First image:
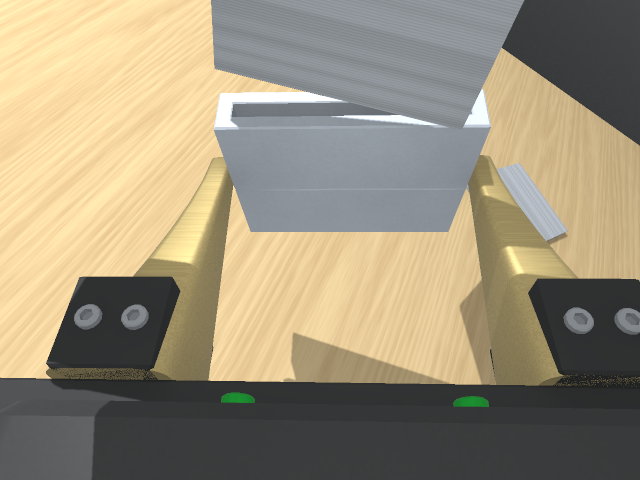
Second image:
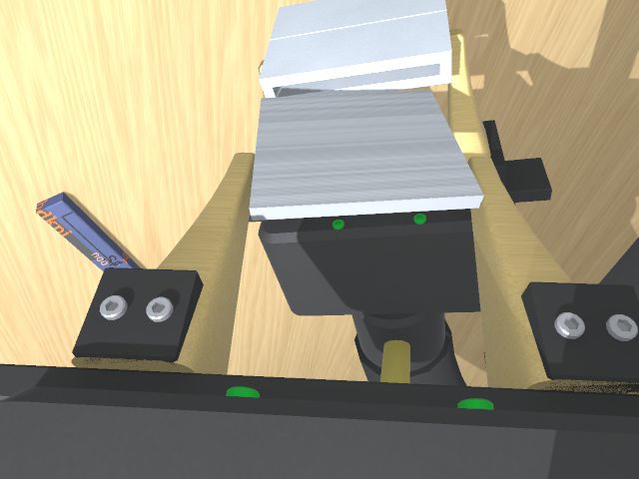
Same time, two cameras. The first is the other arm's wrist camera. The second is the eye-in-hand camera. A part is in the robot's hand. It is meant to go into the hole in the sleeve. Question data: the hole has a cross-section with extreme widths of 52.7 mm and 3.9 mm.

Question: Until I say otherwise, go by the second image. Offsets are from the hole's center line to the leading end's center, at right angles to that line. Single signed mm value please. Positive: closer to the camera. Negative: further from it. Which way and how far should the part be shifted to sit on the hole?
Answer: 2.4

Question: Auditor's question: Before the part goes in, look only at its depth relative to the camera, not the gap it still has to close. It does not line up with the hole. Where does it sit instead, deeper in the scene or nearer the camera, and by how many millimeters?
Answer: Deeper in the scene, 2.4 mm

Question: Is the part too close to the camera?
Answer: No.

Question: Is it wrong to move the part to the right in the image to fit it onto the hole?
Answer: No

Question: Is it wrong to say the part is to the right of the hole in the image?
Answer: Yes

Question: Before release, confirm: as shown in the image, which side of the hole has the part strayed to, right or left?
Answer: Left

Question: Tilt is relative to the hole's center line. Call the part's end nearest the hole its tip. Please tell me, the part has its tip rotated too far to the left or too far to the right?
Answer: Too far to the left.

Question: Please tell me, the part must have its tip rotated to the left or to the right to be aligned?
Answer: To the right.

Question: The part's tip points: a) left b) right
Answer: a

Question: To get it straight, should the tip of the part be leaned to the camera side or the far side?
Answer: Lean it 11.6° to the camera side.

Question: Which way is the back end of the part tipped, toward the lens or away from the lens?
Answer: Toward the lens

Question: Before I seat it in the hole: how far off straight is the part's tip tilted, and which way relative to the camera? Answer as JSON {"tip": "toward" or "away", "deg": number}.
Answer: {"tip": "away", "deg": 11.6}

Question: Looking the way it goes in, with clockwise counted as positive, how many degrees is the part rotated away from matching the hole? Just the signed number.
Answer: +10.7
